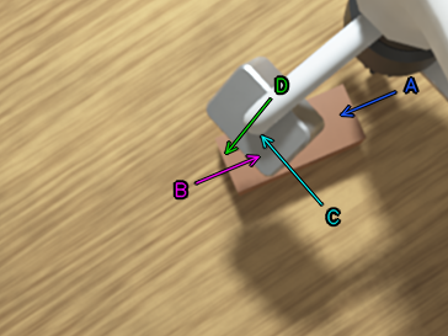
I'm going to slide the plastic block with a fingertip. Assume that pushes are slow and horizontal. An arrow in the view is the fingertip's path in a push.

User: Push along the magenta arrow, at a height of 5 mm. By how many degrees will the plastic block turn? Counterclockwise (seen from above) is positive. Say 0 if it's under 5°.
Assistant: 0
